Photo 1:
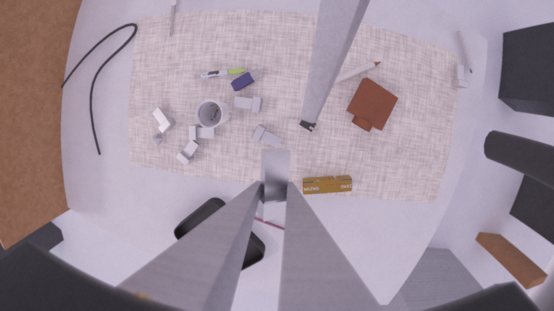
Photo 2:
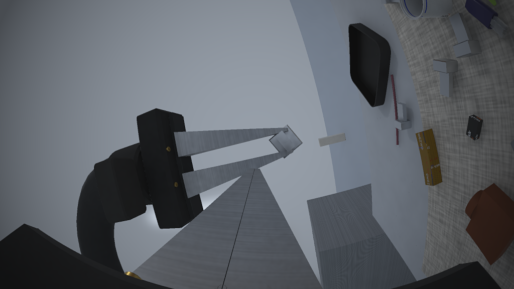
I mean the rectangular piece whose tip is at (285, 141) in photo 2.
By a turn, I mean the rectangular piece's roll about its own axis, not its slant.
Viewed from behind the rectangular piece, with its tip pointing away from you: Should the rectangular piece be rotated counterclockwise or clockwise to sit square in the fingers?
Counterclockwise

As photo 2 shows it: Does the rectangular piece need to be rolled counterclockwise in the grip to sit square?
No
